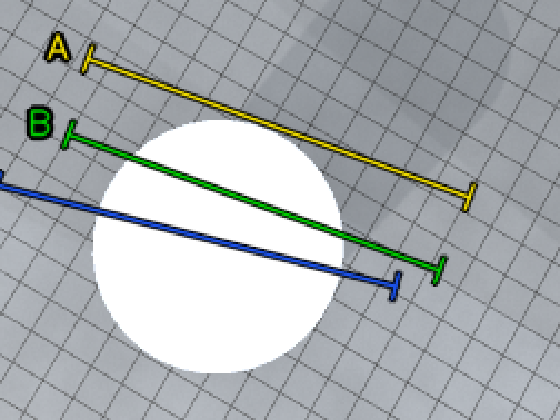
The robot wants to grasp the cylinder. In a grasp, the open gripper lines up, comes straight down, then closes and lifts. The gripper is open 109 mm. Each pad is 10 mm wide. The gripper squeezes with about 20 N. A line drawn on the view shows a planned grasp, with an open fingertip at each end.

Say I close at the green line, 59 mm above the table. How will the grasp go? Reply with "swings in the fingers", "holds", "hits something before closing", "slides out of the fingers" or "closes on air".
holds
